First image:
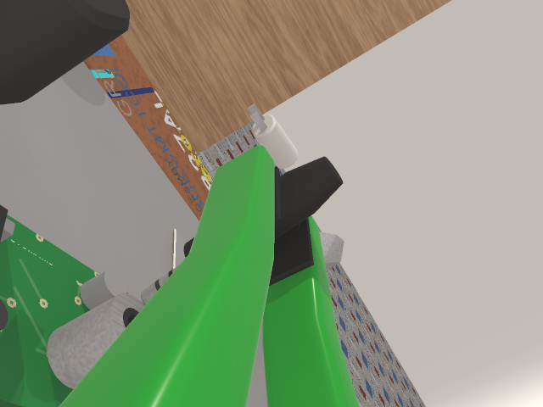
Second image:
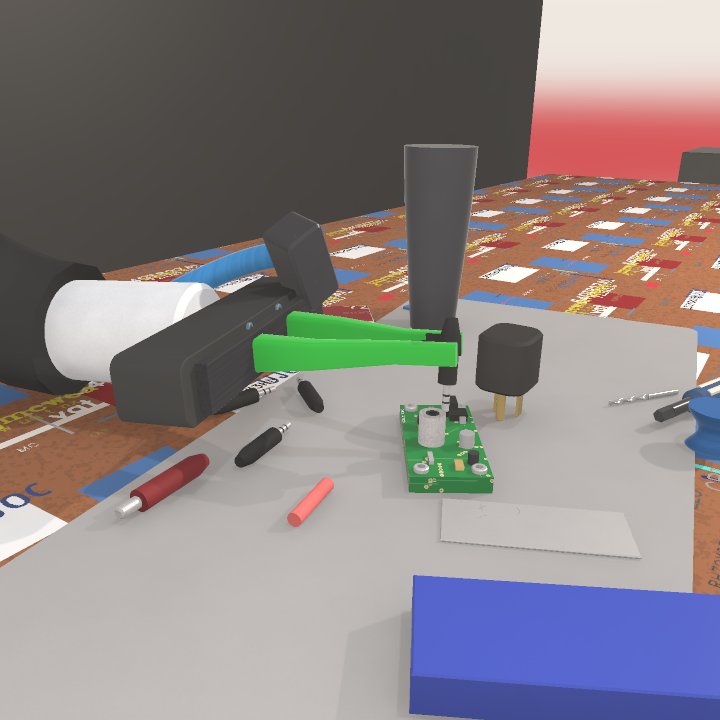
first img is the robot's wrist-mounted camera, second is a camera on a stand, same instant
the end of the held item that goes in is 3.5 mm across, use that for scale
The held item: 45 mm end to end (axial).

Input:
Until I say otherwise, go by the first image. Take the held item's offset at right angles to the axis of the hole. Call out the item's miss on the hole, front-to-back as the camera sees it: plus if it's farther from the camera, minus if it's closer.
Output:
+4.8 mm
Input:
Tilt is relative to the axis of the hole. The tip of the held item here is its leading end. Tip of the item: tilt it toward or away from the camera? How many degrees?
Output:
Toward, 3°
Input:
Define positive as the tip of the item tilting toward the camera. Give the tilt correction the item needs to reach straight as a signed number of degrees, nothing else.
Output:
3
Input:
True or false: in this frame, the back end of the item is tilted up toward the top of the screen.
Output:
True
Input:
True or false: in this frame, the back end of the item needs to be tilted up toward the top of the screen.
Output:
False
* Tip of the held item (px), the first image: [145, 299]
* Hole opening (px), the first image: [135, 324]
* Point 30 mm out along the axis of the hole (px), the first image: [272, 250]
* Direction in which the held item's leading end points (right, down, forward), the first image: [-0.79, 0.55, 0.26]
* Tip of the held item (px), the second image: [445, 411]
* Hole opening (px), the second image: [432, 413]
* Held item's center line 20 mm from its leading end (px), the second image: [447, 370]
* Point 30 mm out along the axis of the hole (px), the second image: [435, 353]
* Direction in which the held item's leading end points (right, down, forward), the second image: [-0.04, 0.97, 0.25]
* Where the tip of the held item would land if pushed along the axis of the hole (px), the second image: [444, 414]
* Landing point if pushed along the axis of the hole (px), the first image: [139, 302]
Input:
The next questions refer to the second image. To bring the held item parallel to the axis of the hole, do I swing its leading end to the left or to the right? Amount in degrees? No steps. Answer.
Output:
1° right
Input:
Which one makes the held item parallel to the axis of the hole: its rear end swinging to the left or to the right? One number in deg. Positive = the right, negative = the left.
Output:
-1
